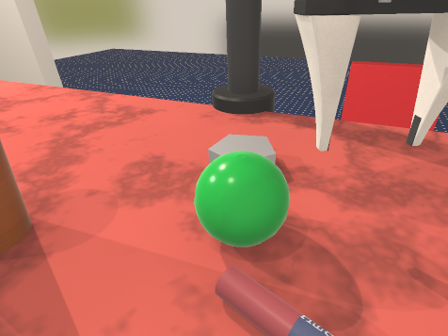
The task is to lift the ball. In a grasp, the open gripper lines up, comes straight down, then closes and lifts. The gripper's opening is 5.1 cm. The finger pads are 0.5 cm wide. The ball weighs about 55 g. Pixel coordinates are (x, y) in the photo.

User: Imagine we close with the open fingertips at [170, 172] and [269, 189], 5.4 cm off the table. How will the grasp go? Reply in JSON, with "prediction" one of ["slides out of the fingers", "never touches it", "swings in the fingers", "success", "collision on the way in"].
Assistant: {"prediction": "never touches it"}
